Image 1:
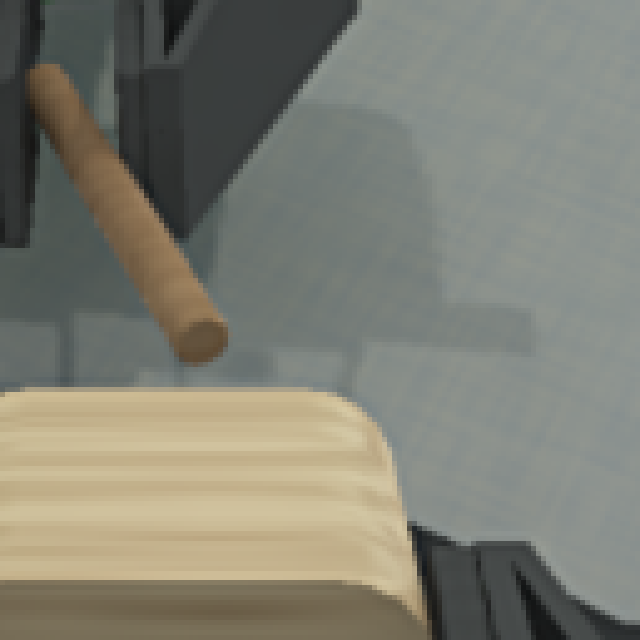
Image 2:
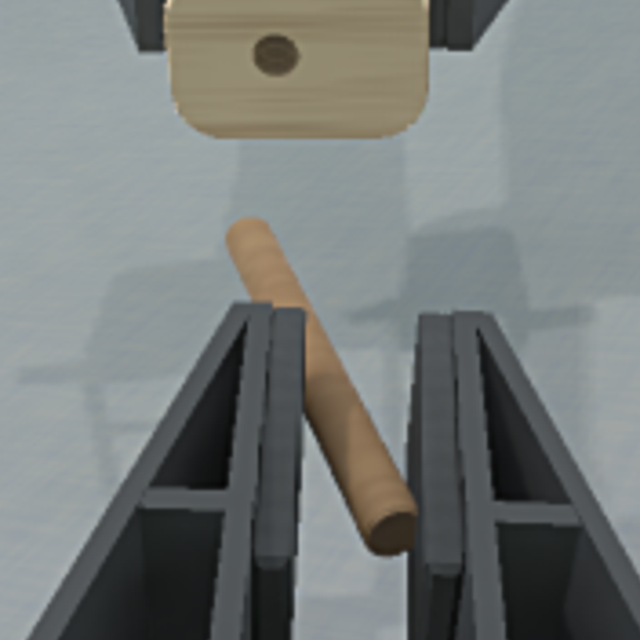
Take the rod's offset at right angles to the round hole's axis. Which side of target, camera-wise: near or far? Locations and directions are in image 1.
Far.
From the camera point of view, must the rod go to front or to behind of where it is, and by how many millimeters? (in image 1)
To front, 2 mm
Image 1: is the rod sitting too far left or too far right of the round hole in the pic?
too far right
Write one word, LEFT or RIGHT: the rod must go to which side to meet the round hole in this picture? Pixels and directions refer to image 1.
LEFT
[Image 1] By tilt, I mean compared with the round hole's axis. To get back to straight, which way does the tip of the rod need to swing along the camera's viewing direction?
Toward the camera
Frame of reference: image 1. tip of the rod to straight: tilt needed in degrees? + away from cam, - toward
-9°
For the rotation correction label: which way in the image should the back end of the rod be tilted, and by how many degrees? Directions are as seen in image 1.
Right, 17°
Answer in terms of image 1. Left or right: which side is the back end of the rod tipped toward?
Left
